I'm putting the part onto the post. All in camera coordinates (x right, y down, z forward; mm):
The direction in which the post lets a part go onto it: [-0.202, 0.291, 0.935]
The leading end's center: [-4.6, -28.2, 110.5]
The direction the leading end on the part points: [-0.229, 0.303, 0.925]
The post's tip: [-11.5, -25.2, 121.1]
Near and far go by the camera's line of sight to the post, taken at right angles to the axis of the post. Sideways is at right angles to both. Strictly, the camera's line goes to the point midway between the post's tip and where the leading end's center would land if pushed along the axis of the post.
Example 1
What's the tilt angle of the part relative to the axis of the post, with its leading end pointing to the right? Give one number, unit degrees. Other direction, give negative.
-1.4

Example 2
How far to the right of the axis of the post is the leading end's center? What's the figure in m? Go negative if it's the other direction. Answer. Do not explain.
0.0045

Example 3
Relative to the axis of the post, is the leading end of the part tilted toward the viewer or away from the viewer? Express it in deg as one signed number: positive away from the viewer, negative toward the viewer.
-1.2
